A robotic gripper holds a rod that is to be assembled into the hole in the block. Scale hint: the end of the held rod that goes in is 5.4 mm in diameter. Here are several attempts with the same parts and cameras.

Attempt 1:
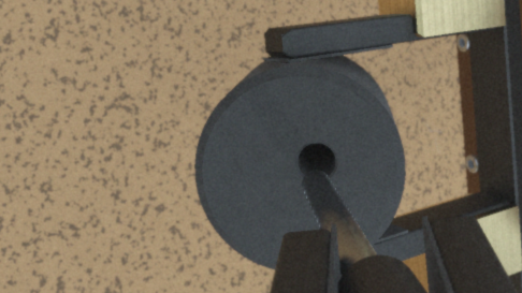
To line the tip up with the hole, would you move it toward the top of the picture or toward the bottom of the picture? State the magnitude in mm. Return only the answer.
2.6 mm up
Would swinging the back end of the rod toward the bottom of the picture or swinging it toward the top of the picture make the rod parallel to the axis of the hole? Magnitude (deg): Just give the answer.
1° down
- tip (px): (316, 183)
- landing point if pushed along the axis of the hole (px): (317, 175)

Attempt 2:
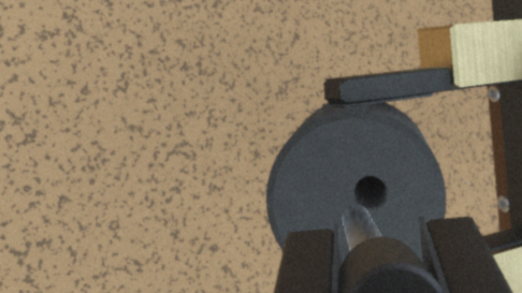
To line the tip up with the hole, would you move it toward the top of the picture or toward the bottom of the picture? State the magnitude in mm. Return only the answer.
1.2 mm down
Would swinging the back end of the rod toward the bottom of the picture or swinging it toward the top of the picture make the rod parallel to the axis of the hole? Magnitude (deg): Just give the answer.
6° down
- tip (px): (356, 219)
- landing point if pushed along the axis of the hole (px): (358, 187)

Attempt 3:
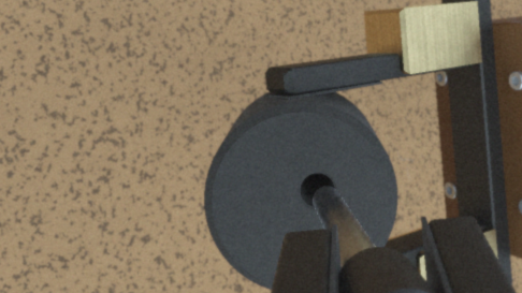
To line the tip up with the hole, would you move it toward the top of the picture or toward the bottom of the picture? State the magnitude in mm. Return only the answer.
2.8 mm down
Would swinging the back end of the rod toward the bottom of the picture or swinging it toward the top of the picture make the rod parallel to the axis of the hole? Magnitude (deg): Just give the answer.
3° down
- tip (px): (326, 200)
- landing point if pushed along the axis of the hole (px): (323, 177)
